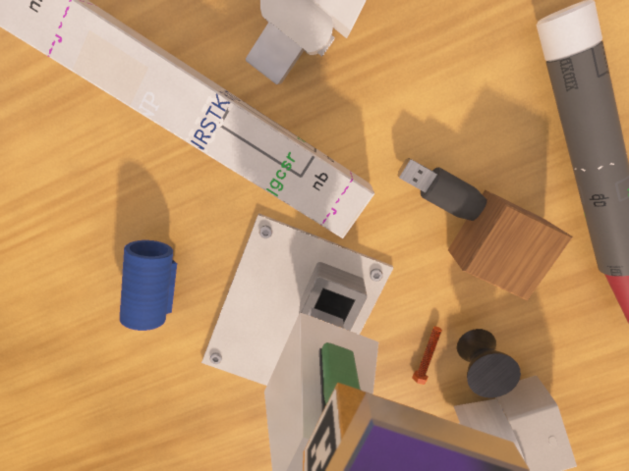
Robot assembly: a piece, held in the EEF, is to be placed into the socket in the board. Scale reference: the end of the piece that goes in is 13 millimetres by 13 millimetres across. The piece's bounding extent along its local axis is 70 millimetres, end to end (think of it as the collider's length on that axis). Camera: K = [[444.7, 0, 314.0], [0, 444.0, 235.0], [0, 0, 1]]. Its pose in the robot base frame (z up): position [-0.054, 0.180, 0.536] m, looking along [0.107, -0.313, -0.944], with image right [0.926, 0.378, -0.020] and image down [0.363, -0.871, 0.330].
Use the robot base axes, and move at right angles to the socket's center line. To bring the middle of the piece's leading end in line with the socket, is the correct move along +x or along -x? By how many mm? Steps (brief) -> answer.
Move right ≈ 4.7 mm, along [0.92, 0.40, 0.00]
Move to the far side ≈ -2.8 mm, along [0.40, -0.92, 0.00]
x: 4.7 × 0.92 + -2.8 × 0.4 = 3.2 mm
Final answer: +x, 3.2 mm

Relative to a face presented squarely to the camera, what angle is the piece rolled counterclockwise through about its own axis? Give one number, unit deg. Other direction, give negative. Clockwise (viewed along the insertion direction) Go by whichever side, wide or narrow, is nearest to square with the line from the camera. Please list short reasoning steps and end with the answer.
Across its tip, its midline runs from (305, 321) to (335, 332)
Square to the camera, that would run from (304, 326) to (336, 326)
So it's rolled about 22° clockwise
Final answer: -22

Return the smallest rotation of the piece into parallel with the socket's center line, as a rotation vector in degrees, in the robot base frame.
[1, 0, 0]

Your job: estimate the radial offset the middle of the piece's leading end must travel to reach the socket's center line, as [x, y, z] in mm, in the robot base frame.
[3.2, 4.4, 0.0]

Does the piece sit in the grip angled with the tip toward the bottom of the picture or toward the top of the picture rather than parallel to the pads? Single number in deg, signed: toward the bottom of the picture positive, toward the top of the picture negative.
-1

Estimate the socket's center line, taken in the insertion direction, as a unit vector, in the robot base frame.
[0.00, 0.00, -1.00]

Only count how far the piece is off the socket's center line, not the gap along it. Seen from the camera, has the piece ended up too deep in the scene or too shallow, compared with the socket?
Too deep

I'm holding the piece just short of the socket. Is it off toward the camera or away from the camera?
It's off away from the camera.
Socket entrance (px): (332, 308)
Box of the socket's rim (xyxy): [310, 288, 354, 327]
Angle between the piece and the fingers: 2°
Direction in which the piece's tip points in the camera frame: [0.02, -0.31, 0.95]
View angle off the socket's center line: 29°
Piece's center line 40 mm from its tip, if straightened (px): (319, 397)
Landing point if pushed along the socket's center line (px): (320, 314)
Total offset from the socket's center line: 5.4 mm
